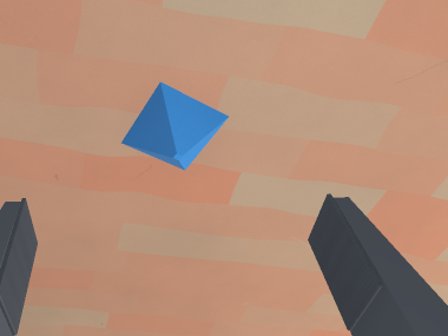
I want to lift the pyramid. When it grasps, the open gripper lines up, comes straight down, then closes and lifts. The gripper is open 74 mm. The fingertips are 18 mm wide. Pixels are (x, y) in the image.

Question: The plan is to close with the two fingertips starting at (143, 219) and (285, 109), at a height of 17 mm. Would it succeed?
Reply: No
